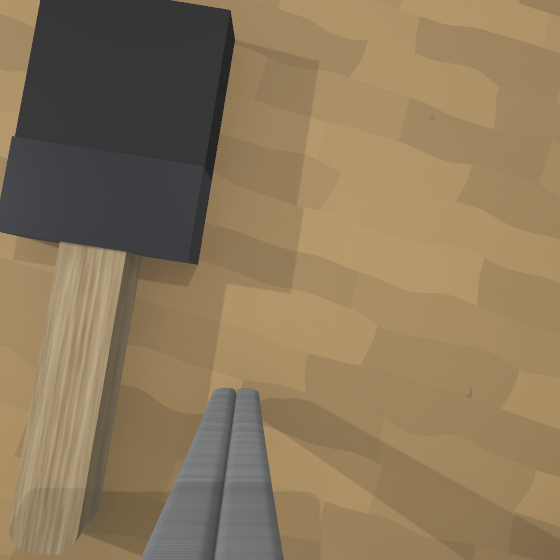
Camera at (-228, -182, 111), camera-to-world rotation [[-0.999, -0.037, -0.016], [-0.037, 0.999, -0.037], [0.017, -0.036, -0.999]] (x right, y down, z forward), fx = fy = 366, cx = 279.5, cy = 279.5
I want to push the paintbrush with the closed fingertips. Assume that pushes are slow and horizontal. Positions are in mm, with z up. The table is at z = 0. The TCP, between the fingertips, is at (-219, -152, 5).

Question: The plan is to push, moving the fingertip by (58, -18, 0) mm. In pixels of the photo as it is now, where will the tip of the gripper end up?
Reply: (36, 324)

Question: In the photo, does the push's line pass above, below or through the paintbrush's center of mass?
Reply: Below it

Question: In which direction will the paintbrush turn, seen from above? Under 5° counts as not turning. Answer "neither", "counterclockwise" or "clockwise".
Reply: clockwise
